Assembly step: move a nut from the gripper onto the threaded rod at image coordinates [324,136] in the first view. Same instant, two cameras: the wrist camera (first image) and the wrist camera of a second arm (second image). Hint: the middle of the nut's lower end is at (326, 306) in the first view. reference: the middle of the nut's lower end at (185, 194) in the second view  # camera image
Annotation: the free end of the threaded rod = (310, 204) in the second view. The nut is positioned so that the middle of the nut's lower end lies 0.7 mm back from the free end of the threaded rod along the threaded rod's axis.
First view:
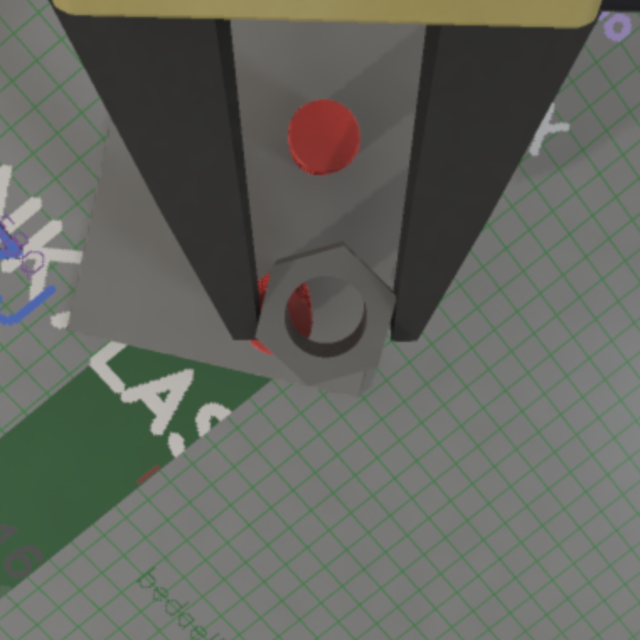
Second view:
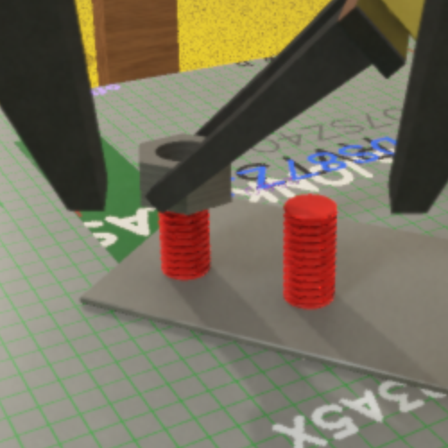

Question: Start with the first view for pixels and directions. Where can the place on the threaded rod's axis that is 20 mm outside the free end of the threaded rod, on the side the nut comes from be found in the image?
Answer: (328, 128)
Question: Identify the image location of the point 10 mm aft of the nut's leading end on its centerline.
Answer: (326, 314)
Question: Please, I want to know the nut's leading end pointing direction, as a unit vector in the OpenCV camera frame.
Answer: [-0.04, -0.16, 0.99]
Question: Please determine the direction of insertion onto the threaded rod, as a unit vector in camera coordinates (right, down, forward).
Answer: [-0.08, -0.16, 0.98]
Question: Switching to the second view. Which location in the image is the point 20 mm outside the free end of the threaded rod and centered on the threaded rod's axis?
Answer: (311, 140)
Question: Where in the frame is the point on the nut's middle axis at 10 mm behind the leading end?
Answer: (184, 162)
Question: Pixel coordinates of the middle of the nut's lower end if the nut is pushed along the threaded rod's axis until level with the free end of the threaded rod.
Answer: (185, 196)
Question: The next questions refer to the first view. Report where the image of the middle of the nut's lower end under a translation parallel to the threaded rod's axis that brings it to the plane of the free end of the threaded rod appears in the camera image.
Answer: (325, 305)
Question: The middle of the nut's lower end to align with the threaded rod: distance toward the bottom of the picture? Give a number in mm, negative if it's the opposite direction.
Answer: -36.6
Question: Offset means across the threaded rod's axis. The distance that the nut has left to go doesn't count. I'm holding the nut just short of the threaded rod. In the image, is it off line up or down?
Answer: down
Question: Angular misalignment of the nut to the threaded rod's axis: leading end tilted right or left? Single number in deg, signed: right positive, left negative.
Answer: 2
